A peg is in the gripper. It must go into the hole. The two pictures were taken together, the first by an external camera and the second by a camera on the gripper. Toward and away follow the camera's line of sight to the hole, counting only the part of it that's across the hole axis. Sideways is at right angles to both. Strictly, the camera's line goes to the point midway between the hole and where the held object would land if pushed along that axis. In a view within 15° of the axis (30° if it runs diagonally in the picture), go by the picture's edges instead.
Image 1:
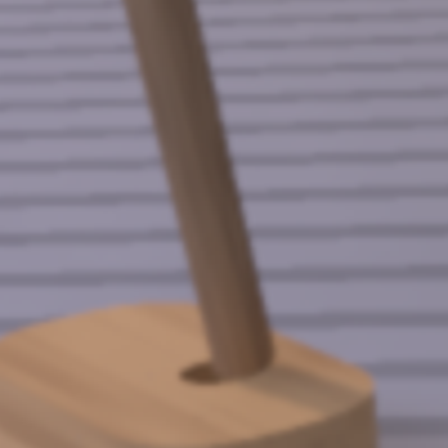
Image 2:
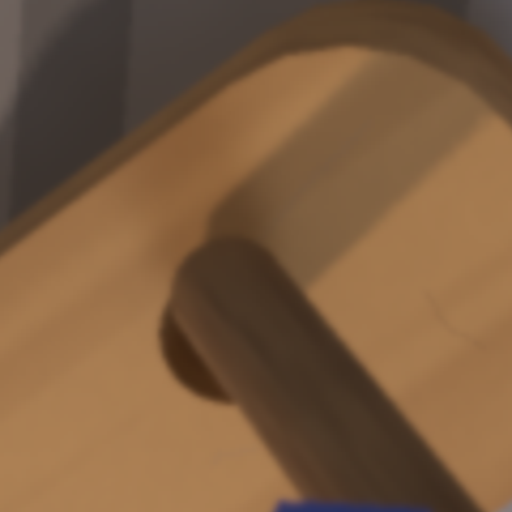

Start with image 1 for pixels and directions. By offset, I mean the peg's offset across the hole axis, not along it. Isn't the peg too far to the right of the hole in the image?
Yes
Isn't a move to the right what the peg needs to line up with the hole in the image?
No
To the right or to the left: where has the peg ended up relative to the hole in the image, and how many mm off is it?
To the right, 3 mm
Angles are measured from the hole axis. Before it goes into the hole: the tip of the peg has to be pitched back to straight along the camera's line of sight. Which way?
Toward the lens
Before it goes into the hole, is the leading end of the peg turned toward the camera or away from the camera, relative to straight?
away
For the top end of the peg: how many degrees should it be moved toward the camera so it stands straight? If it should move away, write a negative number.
-18.5°
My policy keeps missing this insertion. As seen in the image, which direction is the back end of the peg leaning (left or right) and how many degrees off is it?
Left, 6.5 degrees
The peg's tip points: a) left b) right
b
